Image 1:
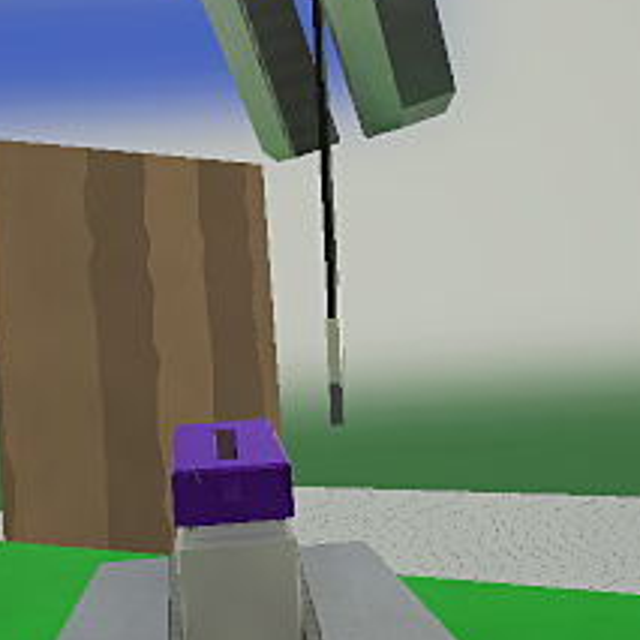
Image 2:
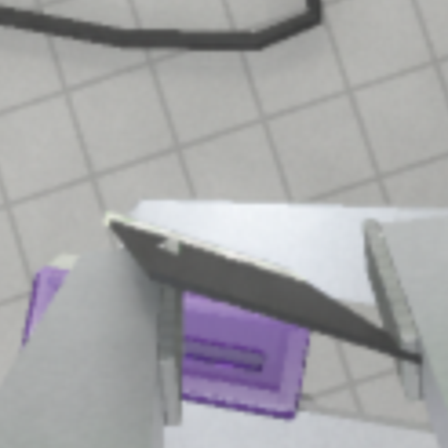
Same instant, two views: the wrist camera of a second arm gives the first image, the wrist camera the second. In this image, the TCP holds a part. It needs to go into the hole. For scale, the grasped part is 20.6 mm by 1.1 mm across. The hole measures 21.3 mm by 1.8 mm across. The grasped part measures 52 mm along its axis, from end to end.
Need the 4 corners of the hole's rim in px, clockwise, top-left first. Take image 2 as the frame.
[68, 319], [264, 355], [261, 372], [65, 336]

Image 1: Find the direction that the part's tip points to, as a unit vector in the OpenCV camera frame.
[0.06, 0.98, 0.20]

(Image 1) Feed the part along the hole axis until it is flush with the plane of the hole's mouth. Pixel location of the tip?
[341, 434]

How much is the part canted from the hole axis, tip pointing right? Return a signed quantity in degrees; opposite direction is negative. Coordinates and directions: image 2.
-9

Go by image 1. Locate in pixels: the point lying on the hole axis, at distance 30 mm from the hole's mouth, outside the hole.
[202, 141]

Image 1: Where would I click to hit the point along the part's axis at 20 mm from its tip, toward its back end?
[328, 194]

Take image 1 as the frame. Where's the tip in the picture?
[338, 395]

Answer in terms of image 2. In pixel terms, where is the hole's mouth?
[164, 345]

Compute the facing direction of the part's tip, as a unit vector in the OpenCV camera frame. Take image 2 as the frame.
[-0.15, 0.08, 0.99]

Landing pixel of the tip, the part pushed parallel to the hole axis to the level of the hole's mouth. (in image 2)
[196, 240]

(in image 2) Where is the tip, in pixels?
[195, 243]

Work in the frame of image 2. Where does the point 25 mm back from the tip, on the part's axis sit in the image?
[231, 272]

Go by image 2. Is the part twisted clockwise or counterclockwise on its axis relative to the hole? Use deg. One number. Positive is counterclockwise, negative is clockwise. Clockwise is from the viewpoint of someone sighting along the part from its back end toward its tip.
-8

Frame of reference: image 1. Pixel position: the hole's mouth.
[225, 441]

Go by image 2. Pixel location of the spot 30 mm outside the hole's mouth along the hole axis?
[148, 396]

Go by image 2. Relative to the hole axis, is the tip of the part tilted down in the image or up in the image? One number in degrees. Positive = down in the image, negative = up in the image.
-1

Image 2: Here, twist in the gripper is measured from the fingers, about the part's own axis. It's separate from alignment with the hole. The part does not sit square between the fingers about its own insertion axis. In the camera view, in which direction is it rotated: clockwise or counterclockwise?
Clockwise

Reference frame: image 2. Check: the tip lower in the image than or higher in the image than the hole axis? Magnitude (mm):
11 mm higher

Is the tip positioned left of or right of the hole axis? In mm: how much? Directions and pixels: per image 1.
12 mm right
